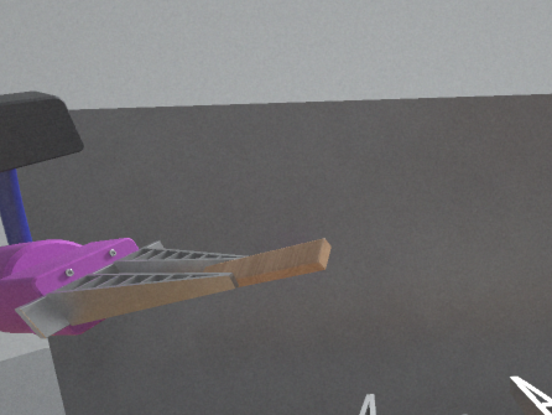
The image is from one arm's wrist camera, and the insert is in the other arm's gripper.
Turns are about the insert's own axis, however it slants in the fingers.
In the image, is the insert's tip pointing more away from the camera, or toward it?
Toward
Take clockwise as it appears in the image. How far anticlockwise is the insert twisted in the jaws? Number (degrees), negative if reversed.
25.1
